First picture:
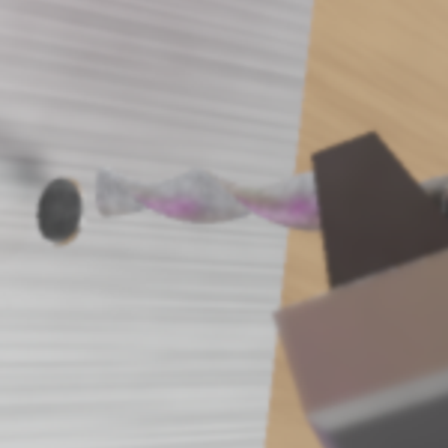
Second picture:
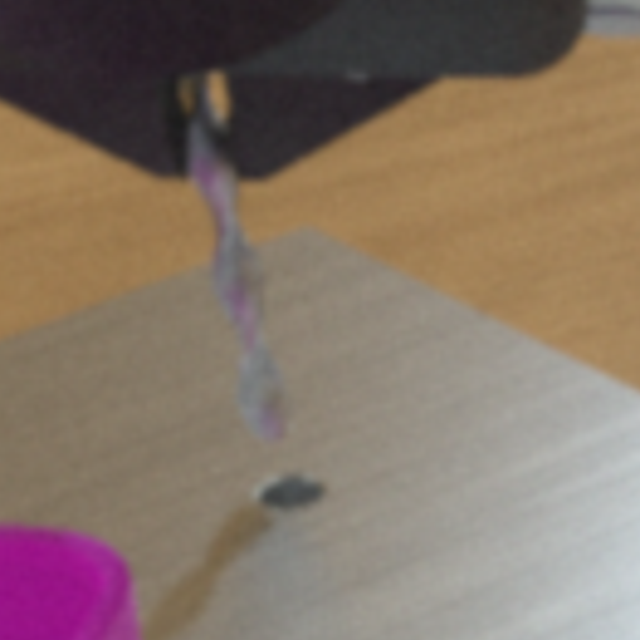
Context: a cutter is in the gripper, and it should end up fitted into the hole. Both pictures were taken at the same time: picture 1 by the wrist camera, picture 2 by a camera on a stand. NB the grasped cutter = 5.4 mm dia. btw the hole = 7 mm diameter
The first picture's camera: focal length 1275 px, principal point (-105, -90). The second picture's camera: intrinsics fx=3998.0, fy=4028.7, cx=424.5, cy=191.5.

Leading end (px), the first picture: (103, 191)
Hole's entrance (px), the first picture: (62, 211)
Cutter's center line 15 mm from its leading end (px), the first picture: (211, 196)
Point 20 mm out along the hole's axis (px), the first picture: (205, 246)
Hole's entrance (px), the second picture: (291, 491)
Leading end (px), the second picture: (270, 434)
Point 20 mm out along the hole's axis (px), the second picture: (273, 320)
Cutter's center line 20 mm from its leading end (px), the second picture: (233, 259)
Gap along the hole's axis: 5.6 mm
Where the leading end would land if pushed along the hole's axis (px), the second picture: (275, 481)
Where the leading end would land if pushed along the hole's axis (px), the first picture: (66, 183)
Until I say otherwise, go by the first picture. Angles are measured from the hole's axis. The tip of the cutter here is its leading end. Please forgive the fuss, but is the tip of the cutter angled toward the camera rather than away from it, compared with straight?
No
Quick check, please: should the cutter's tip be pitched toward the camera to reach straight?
Yes
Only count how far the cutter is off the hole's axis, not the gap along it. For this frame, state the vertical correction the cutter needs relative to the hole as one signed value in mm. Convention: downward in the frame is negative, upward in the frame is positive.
-3.1 mm
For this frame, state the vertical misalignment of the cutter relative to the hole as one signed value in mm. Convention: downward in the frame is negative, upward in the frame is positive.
+3.1 mm
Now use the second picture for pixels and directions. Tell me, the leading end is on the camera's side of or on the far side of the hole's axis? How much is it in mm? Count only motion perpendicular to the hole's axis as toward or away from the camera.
2.7 mm to the far side
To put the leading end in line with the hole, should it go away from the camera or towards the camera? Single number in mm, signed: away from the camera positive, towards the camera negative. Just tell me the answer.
-2.7
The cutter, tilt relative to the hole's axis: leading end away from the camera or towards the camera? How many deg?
5° towards
